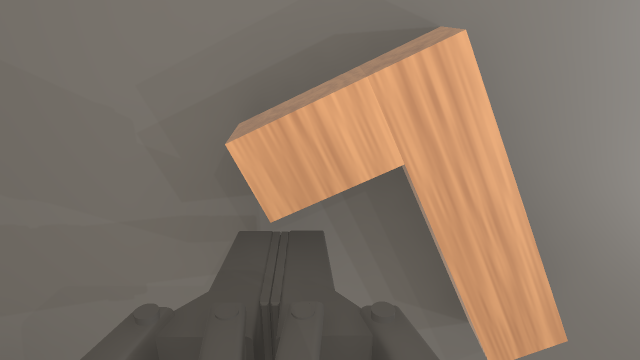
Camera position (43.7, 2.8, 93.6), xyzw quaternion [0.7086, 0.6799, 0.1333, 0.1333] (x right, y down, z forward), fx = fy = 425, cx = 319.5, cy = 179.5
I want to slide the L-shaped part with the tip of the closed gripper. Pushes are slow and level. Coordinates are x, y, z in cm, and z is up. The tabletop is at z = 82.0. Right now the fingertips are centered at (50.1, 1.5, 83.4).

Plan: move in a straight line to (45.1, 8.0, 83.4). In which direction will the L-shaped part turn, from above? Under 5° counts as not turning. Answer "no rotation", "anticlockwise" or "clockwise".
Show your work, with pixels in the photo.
The push goes from (282, 260) to (542, 67).
In the photo, it goes mostly right.
The center of mass is at (427, 191). Projected to the push's height, it's at (431, 198).
The push's line passes above the center of mass.
Pushing right, above the center of mass, turns it clockwise.
Answer: clockwise

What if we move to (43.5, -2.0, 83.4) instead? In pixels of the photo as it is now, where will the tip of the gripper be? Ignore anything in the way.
(103, 12)

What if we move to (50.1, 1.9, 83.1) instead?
(294, 254)
